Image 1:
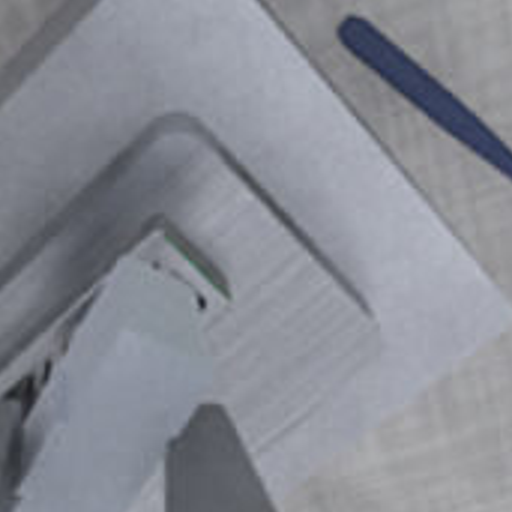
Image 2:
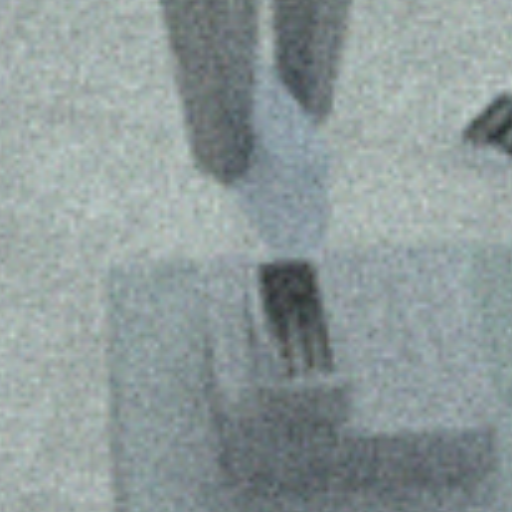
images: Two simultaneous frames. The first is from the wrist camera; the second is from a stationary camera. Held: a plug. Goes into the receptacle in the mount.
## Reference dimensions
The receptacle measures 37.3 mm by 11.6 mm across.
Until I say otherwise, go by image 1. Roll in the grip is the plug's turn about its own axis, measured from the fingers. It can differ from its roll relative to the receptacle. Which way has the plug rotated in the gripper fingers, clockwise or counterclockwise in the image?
Clockwise

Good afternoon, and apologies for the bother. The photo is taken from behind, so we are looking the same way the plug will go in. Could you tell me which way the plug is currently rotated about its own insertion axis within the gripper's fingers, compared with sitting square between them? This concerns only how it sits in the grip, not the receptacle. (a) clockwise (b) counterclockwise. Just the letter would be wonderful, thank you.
a

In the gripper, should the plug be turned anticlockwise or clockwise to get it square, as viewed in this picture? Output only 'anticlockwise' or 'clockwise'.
anticlockwise

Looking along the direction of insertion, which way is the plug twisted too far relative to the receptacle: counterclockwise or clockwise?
counterclockwise

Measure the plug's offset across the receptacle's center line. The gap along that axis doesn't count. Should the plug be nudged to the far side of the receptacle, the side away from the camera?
Yes

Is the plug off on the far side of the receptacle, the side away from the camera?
No

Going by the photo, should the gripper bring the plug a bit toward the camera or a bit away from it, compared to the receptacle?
A bit away from the camera, 8.0 mm.
